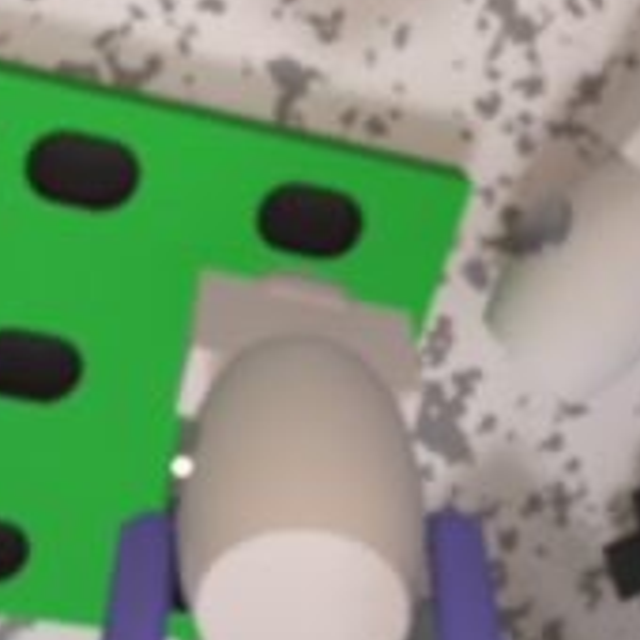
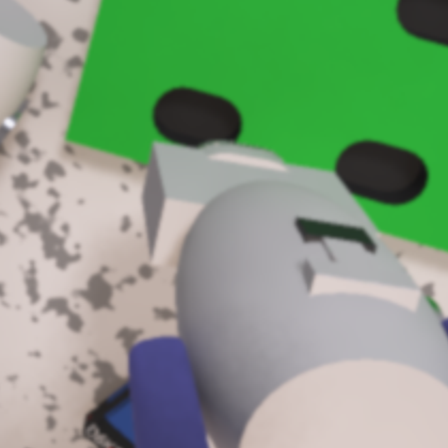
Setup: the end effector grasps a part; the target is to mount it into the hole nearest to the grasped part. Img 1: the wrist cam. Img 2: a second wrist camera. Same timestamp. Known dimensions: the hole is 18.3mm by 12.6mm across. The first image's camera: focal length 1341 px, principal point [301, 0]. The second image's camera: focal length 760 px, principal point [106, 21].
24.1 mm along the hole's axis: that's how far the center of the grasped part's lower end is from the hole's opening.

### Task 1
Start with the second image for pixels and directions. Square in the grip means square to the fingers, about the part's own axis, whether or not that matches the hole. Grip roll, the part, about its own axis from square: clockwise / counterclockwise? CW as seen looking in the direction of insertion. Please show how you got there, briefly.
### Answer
Across its leading end, its midline runs from [191, 163] to [269, 176]
Square in the fingers, that would run from [190, 172] to [270, 167]
So it's rolled about 14° clockwise
Final answer: Clockwise
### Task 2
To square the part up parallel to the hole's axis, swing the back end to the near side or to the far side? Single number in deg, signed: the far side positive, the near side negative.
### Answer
2
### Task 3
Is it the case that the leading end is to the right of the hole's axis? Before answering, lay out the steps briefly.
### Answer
Leading end at [230, 169], hole at [197, 120]
Gap along the axis ≈ 24.1 mm
Pushed straight in, it lands at [227, 114]
Its miss has a component of 30.7 px right
Scale that way ≈ 5.04 px/mm
Offset = 30.7 / 5.04 = 6.1 mm
Final answer: Yes
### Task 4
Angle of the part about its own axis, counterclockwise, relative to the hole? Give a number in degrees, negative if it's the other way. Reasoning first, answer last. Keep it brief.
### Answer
Across its leading end, its midline runs from [191, 163] to [269, 176]
Matched to the hole, that would run from [192, 160] to [269, 178]
So it's rolled about 4° counterclockwise
Final answer: 4
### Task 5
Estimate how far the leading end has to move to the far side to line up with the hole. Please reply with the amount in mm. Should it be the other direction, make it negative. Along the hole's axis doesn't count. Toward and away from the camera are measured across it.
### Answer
1.2
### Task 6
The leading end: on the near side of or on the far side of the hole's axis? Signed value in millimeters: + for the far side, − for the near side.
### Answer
-1.2
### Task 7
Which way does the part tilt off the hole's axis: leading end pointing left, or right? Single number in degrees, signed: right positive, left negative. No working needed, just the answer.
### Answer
-9
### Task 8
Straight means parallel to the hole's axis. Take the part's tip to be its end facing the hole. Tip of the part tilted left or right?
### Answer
Left
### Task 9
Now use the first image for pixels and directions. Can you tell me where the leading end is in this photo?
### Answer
[297, 299]
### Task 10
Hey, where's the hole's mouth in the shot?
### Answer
[310, 221]
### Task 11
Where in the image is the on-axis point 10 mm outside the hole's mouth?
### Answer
[321, 247]
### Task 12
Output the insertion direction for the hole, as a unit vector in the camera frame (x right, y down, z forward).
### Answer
[-0.17, -0.25, 0.95]
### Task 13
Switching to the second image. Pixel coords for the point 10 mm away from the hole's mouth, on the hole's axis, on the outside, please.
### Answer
[196, 140]
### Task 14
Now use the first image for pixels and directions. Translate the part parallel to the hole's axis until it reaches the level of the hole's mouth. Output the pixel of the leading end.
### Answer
[273, 230]
